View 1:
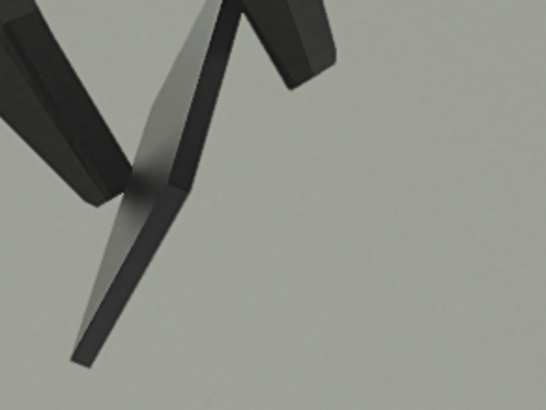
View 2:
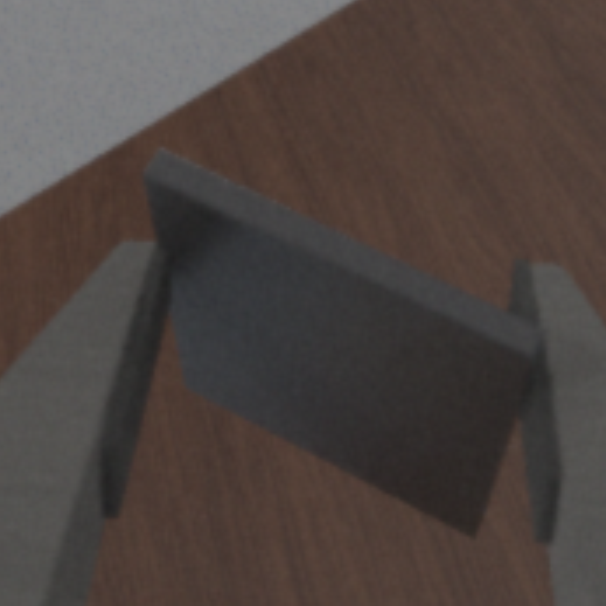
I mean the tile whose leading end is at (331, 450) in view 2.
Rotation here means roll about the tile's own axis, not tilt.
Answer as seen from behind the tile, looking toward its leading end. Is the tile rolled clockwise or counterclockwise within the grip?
clockwise
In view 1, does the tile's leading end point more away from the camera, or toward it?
toward
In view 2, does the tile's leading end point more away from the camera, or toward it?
away
